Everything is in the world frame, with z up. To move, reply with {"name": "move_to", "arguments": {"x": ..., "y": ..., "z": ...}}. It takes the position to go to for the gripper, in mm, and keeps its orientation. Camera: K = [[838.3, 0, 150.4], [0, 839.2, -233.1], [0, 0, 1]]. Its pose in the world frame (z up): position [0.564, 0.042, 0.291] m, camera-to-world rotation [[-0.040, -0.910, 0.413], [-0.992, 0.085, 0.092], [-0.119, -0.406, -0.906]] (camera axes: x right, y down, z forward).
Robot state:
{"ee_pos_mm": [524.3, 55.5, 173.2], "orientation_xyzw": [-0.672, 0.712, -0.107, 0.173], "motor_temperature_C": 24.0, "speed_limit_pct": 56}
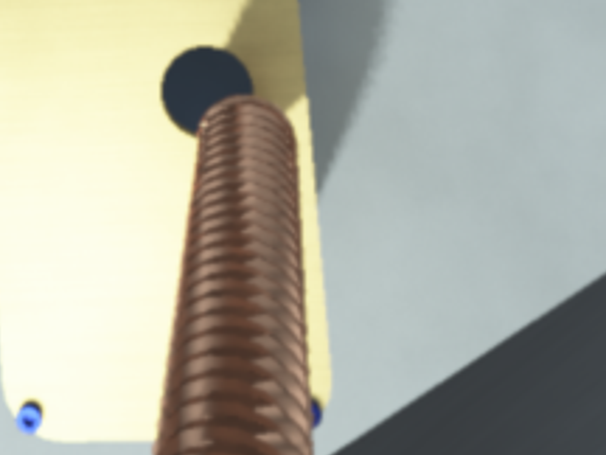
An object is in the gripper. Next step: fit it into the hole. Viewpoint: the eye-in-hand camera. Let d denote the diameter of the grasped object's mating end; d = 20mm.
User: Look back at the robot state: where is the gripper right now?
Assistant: [524.3, 55.5, 173.2]
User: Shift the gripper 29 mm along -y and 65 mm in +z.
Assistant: {"name": "move_to", "arguments": {"x": 524.3, "y": 26.5, "z": 238.2}}
